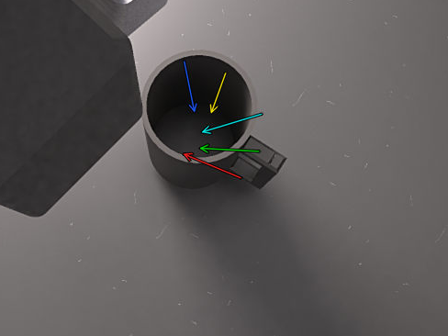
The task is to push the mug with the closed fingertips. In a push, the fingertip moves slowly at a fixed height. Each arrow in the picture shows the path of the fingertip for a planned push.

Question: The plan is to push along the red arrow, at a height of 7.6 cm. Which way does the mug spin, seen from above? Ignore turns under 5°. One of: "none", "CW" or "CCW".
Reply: CW
